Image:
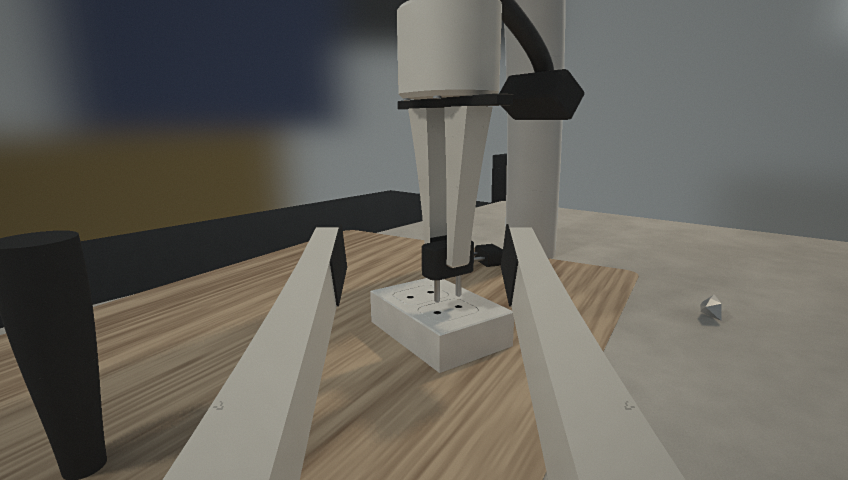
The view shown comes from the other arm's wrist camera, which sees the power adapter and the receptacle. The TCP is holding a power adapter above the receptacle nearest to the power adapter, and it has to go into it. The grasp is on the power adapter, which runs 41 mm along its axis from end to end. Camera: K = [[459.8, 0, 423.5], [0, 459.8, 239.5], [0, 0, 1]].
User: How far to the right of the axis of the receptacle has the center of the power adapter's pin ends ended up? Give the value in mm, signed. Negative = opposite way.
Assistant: 0
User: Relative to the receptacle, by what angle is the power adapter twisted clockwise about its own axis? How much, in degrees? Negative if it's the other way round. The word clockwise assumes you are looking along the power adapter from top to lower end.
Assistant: 0
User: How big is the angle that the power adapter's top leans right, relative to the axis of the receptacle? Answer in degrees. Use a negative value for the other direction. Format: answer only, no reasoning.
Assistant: 0
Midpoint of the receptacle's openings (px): [448, 309]
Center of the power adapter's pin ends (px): [447, 298]
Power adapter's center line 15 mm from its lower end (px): [447, 278]
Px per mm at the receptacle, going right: 1.4
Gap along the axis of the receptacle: 9 mm
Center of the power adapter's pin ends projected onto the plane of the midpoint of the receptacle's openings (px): [447, 309]
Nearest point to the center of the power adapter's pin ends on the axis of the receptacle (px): [448, 298]
